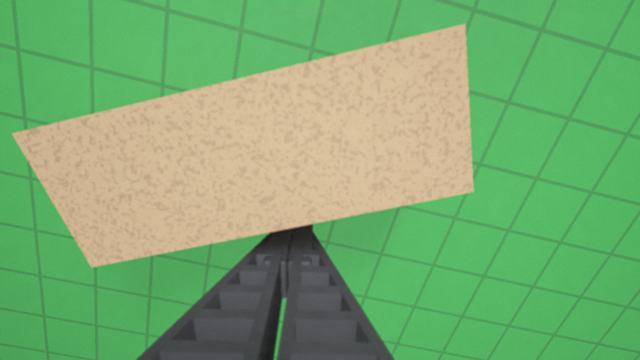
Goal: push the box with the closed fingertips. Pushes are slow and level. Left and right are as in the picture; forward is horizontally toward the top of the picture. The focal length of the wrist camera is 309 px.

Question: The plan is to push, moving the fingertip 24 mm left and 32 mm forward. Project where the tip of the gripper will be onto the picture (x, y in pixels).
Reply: [228, 165]

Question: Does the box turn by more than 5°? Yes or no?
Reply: Yes
